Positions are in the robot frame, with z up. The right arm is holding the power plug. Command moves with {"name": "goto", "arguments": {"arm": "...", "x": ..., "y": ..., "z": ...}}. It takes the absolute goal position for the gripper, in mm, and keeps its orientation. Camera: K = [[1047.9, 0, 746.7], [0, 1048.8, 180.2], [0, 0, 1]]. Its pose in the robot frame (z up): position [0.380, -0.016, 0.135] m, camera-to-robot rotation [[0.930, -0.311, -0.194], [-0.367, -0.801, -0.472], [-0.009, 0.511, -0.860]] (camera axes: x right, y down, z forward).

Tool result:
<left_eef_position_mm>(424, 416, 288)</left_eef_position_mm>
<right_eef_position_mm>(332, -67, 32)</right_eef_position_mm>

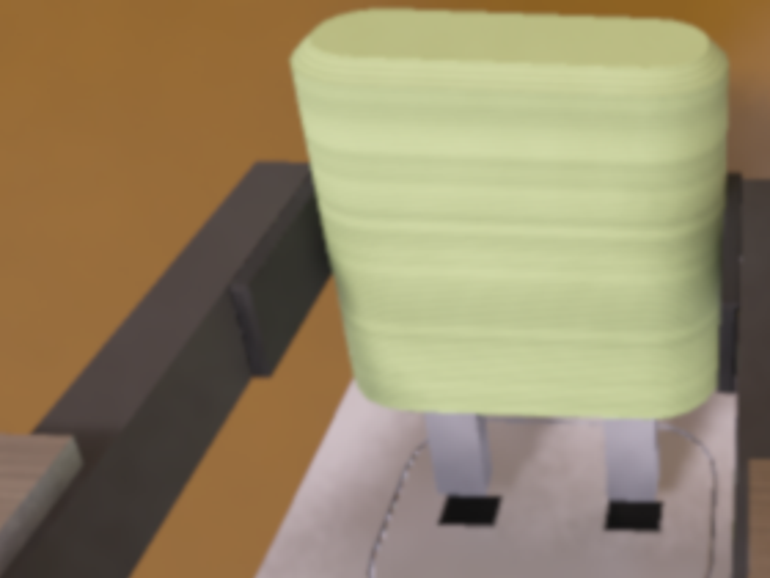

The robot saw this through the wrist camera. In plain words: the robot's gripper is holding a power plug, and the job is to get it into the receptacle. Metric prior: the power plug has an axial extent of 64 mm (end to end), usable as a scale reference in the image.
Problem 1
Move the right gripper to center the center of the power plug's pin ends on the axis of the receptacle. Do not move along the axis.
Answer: {"name": "goto", "arguments": {"arm": "right", "x": 332, "y": -67, "z": 31}}
